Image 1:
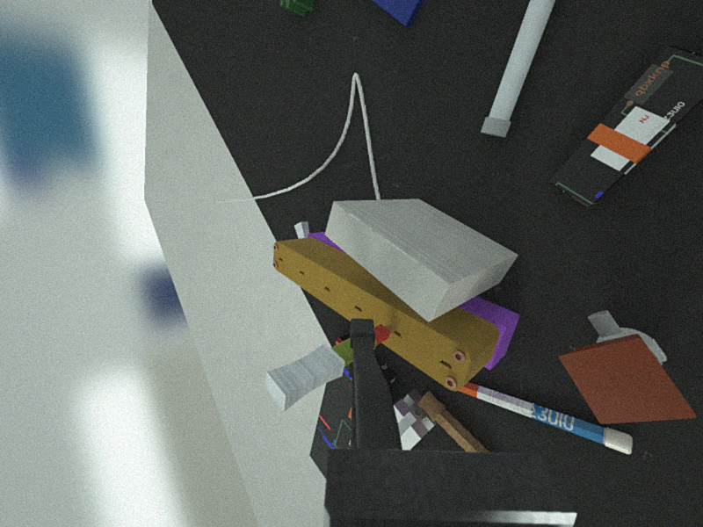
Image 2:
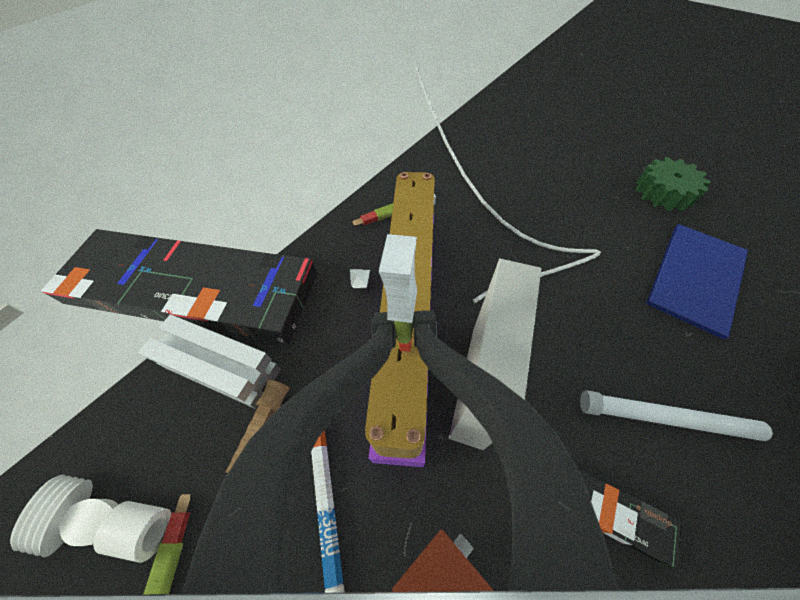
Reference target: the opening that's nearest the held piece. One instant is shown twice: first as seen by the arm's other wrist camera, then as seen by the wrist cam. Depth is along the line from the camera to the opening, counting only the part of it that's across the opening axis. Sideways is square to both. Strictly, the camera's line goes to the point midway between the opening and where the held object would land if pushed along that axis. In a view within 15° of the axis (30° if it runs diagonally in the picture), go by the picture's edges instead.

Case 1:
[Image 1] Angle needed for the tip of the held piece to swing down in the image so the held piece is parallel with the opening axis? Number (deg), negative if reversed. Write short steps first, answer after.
Tip at [393, 326]
50 mm back along its center line: [331, 360]
If it were straight, that would be at [330, 357]
The difference has a component of 3.1 px down in the image
At about 2.11 px/mm, that's 3.1 / 2.11 = 1.5 mm
Its rear end leans asin(1.5 / 50) = 2° that way, so its tip points up in the image
Final answer: 2
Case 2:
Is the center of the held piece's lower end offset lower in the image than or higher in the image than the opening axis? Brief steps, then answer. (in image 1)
Tip at [393, 326], opening at [396, 333]
Gap along the axis ≈ 0.2 mm
Pushed straight in, it lands at [394, 325]
Its miss has a component of 7.5 px up in the image
Scale that way ≈ 1.71 px/mm
Offset = 7.5 / 1.71 = 4.4 mm
Final answer: Higher
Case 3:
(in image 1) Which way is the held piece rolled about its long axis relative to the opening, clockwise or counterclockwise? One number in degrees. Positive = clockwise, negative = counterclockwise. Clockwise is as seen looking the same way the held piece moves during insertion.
5
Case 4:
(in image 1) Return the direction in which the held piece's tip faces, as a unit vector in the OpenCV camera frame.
[0.71, -0.19, 0.68]
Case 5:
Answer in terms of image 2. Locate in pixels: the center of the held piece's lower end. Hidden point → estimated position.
[406, 350]
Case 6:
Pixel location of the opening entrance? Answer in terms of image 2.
[399, 355]
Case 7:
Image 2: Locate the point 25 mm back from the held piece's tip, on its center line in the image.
[404, 330]
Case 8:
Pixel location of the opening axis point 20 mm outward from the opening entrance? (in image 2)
[398, 338]
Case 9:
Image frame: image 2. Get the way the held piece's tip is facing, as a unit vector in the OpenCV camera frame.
[0.05, 0.51, 0.86]
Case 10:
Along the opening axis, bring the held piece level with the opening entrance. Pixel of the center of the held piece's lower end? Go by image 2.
[406, 350]
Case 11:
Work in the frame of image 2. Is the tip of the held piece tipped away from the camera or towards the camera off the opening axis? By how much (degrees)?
1° away
